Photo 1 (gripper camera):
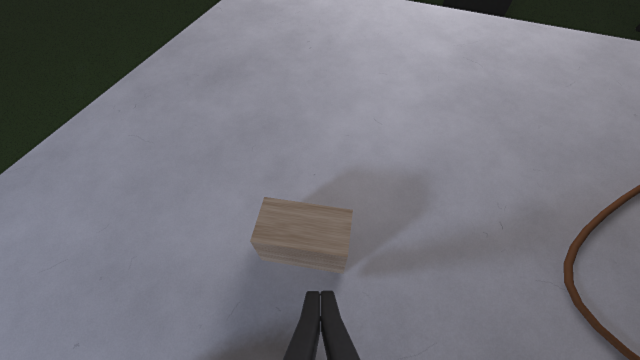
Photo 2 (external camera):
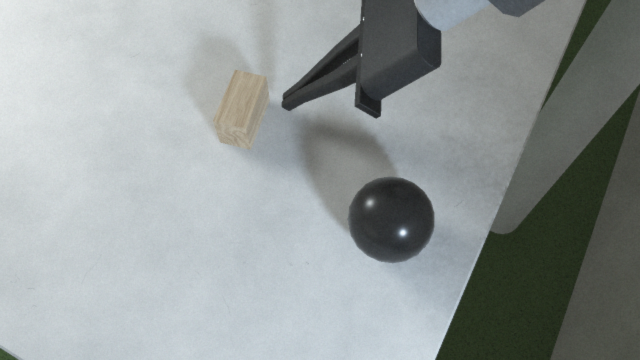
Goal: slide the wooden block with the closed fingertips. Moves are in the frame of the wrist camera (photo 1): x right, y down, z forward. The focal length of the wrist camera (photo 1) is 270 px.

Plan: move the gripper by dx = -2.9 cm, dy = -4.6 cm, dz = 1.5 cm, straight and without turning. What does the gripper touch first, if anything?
The wooden block

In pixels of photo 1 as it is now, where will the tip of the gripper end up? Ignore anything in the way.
(271, 212)

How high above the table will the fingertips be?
3.5 cm
